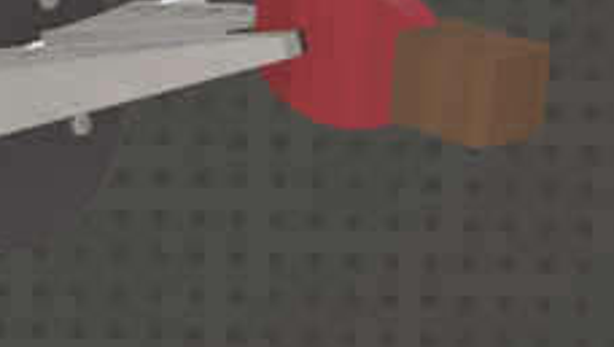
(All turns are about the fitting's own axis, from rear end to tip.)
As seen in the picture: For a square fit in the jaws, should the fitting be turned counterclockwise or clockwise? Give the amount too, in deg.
5.8° counterclockwise

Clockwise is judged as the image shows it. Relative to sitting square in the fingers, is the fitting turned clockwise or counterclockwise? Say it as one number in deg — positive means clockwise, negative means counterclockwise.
5.8
